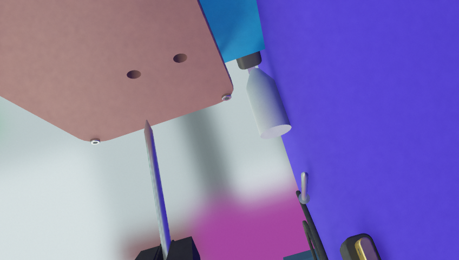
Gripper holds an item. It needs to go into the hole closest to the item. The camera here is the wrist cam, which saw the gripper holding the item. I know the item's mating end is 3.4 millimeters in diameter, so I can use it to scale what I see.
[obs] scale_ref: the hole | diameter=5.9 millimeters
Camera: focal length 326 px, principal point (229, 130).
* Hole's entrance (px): (133, 74)
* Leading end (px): (146, 120)
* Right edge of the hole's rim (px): (141, 73)
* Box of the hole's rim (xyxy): [126, 70, 141, 78]
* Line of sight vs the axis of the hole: 53 degrees
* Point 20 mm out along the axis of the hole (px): (140, 115)
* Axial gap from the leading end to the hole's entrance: 23.1 mm
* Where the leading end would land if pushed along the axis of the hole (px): (138, 72)
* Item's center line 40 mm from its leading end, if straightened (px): (162, 220)
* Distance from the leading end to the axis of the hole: 2.3 mm
